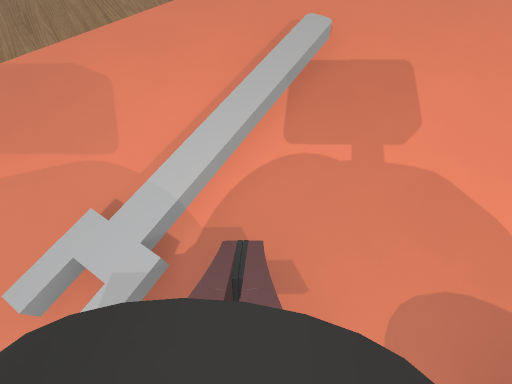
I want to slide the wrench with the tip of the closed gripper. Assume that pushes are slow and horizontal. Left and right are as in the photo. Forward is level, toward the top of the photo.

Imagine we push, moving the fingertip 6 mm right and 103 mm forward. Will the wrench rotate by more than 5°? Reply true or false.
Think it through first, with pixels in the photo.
The push goes from (243, 250) to (258, 83).
In the photo, it goes mostly up.
The center of mass is at (212, 144).
The push's line passes right of the center of mass.
Pushing up, right of the center of mass, turns it counterclockwise.
Answer: true
